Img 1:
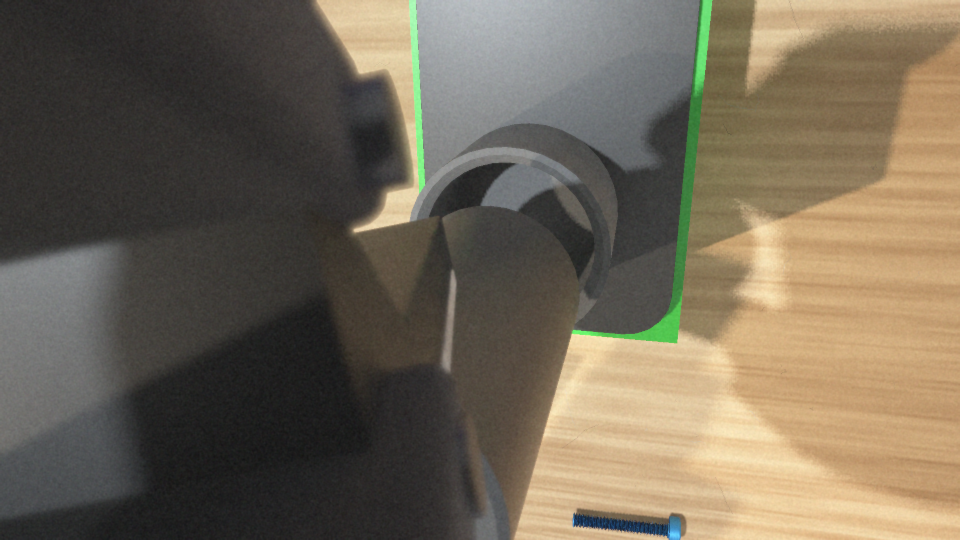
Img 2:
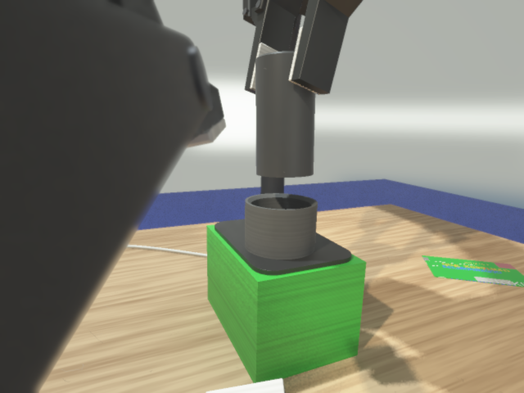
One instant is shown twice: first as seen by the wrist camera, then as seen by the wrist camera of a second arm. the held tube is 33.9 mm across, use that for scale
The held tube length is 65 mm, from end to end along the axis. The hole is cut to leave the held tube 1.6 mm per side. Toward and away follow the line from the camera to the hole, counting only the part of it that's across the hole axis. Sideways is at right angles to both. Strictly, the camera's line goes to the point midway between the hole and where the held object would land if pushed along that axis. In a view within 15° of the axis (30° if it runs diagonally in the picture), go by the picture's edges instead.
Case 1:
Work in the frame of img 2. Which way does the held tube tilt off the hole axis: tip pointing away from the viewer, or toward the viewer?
Toward

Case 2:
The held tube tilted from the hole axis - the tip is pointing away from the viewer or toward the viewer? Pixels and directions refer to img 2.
Toward

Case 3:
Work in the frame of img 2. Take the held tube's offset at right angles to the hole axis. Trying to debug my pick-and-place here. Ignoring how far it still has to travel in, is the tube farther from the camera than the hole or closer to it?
Closer

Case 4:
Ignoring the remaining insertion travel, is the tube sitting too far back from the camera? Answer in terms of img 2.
No.

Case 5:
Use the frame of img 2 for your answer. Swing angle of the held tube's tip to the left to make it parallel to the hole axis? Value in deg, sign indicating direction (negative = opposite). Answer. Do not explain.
1

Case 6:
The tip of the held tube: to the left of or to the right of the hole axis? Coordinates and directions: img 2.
Right

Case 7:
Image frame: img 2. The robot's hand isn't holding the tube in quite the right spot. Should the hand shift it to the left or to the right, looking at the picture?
It should shift it to the left.

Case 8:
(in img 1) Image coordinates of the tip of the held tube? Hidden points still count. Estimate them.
(490, 292)

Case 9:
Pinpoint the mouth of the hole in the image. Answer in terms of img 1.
(506, 250)

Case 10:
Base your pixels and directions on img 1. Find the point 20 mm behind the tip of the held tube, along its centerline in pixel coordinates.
(462, 335)

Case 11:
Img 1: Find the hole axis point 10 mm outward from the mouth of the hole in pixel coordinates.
(496, 267)

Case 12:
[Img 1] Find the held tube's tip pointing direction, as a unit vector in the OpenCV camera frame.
[0.23, -0.33, 0.92]

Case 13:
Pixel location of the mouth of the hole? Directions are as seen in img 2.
(281, 200)

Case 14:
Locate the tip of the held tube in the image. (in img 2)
(284, 174)

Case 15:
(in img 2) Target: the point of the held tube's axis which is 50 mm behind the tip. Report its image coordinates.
(285, 86)

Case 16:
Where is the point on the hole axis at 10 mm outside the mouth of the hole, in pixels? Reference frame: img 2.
(281, 184)

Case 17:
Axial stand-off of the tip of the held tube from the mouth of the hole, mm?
16.9 mm

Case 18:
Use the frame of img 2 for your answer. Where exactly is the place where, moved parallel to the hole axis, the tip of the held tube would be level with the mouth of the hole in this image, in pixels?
(283, 201)

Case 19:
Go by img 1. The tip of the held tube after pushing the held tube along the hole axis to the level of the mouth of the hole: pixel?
(507, 261)

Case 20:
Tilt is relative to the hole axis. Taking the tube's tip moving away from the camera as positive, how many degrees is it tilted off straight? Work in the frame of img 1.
2°

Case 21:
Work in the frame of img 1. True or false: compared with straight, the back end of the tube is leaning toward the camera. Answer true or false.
true

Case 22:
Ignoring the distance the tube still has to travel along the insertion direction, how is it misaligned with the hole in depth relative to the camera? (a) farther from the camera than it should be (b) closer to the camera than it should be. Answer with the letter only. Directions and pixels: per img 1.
a

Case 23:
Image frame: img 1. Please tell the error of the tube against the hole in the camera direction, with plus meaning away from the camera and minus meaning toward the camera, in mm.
+1.9 mm

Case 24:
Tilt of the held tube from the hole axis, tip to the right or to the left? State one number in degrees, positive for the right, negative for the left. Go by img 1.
2
